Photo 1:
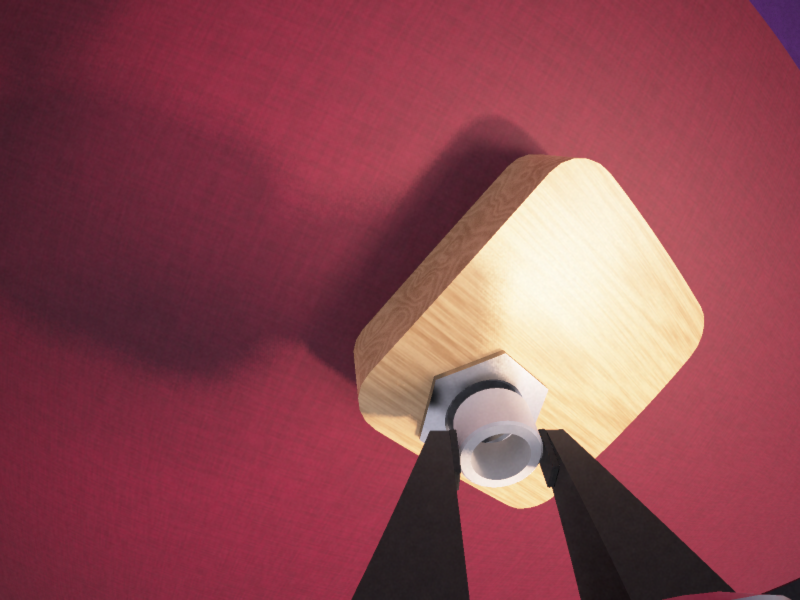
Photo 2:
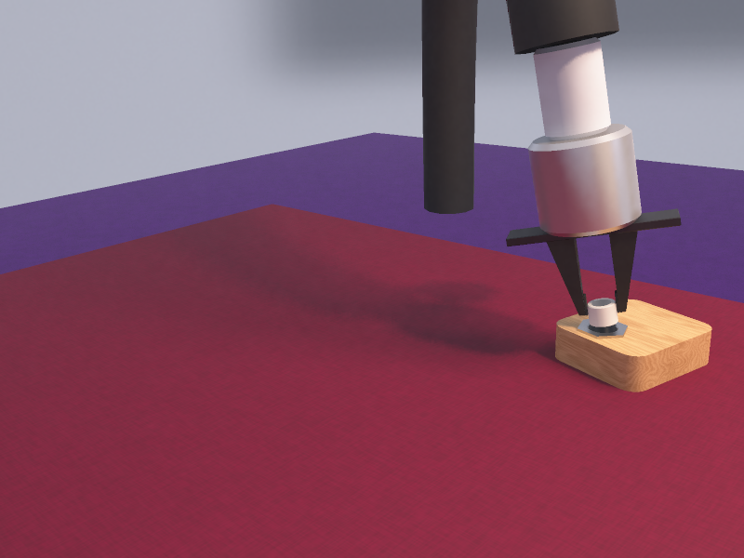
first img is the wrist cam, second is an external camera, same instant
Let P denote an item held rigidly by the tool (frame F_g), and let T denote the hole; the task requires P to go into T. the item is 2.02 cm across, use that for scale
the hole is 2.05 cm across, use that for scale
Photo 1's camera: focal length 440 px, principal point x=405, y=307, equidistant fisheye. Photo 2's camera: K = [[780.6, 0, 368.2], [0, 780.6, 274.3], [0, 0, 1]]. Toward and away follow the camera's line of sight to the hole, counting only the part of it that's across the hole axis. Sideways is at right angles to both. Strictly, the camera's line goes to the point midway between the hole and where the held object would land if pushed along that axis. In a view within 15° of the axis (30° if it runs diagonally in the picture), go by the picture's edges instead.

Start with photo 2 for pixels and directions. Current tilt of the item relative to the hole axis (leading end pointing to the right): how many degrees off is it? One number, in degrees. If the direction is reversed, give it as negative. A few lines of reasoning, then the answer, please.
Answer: Leading end at x=603, y=321
10 mm back along its center line: x=602, y=308
If it were straight, that would be at x=604, y=308
The difference has a component of 2.5 px to the left
At about 1.44 px/mm, that's 2.5 / 1.44 = 1.7 mm
Its back end leans asin(1.7 / 10) = 10° that way, so its leading end points to the right
=> 10
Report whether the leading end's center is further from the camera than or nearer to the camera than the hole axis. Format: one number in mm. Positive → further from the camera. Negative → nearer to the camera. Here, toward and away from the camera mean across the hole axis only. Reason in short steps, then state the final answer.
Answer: Photo 2: leading end at x=603, y=321, hole at x=602, y=327
Photo 1: leading end at x=492, y=421, hole at x=485, y=415
Let g be the gap along the axis, d the offset away from photo 2's camera, and s the offset to the right in photo 2
s ≈ 0.6 mm
In photo 2 it looks 3.9 mm out along the axis: 0.92 g + 0.38 d = 3.9
In photo 1 it looks 2.3 mm out along the axis: 0.64 g - 0.68 d + 0.37 s = 2.3
Solving: g = 4.0 mm, d = 0.7 mm
=> 0.7
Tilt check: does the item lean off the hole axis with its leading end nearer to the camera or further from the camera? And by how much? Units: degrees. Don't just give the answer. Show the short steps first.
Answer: Leading end at x=603, y=321
10 mm back along its center line: x=602, y=308
If it were straight, that would be at x=604, y=308
The difference has a component of 0.0 px further from the camera
At about 0.5 px/mm, that's 0.0 / 0.5 = 0.0 mm
Its back end leans asin(0.0 / 10) = 0° that way
=> 0 deg
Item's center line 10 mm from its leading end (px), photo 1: x=498, y=445
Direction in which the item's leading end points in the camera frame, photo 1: [0.03, -0.35, 0.94]
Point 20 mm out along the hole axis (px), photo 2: x=604, y=301
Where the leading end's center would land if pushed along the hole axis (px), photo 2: x=603, y=326
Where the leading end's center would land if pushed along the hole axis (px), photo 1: x=487, y=413
